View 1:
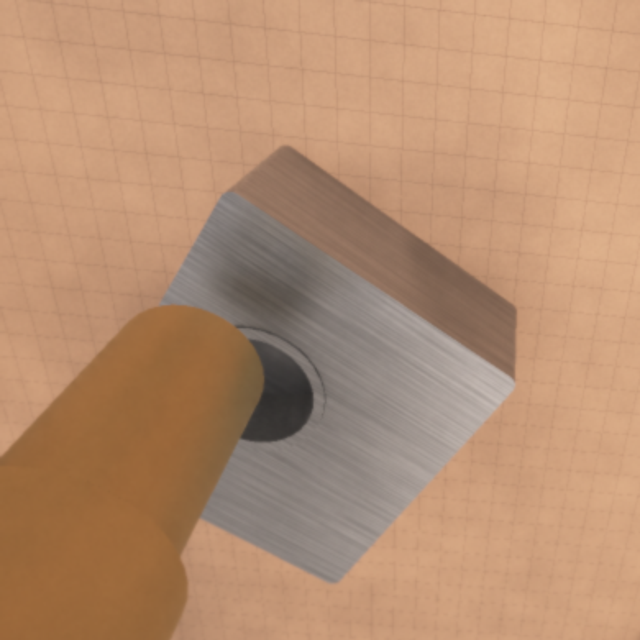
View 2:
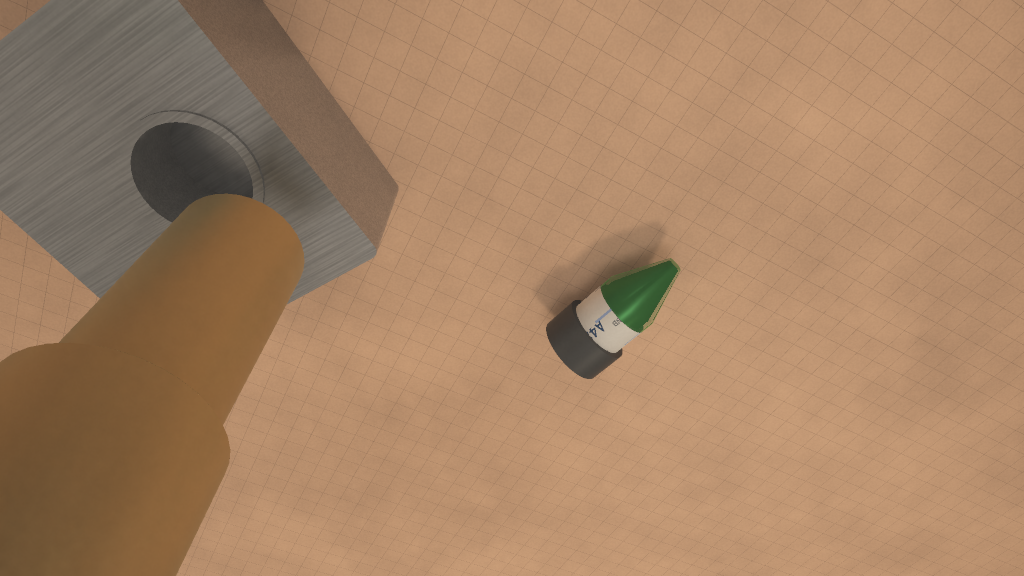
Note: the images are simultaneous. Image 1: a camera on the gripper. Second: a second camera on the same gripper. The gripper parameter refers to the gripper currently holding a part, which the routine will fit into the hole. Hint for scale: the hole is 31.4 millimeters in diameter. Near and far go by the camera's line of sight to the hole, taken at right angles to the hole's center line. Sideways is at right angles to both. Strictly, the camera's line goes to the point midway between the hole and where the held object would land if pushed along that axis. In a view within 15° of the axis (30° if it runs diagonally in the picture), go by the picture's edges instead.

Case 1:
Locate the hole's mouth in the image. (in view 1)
(251, 392)

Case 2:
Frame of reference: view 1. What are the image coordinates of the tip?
(194, 364)

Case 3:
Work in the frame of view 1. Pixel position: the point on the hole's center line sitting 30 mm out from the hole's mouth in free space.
(208, 463)

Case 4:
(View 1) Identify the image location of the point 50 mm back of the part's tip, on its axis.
(82, 524)

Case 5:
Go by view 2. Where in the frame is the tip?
(243, 246)

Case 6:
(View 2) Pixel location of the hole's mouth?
(192, 179)

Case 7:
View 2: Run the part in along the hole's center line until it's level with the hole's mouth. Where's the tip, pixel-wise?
(273, 204)

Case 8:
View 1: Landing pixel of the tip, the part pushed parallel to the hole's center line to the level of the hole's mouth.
(231, 317)

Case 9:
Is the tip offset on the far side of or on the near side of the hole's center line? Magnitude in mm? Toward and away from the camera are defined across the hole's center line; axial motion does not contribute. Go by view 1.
near side, 16.2 mm

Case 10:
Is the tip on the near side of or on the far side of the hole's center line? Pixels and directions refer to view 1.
near side

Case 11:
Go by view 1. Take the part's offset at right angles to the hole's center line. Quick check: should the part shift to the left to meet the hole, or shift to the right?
It should shift to the right.

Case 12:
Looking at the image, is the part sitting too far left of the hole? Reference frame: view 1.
Yes

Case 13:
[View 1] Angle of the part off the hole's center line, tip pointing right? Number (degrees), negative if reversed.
-2
